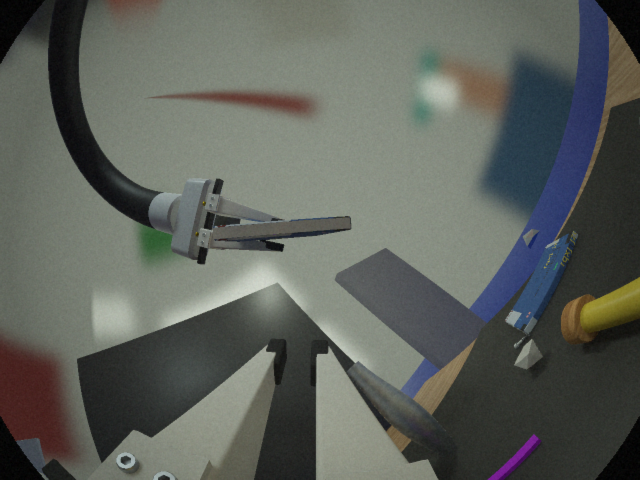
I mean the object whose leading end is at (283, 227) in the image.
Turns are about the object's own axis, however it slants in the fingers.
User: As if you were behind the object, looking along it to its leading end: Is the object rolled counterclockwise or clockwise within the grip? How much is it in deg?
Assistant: 16.9° clockwise
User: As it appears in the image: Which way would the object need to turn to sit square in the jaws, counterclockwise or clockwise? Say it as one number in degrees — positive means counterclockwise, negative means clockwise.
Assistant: -16.9
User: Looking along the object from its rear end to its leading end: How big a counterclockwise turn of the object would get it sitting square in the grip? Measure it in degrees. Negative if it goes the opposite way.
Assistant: 16.9
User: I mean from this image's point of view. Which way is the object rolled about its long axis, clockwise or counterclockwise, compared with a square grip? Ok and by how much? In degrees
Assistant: 16.9° counterclockwise
